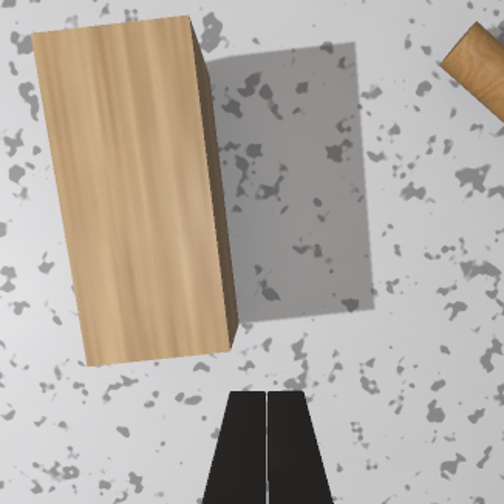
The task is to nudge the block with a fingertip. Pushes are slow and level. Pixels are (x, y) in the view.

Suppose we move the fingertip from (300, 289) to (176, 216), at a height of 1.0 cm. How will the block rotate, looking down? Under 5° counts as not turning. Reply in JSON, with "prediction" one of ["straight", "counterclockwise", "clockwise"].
{"prediction": "clockwise"}
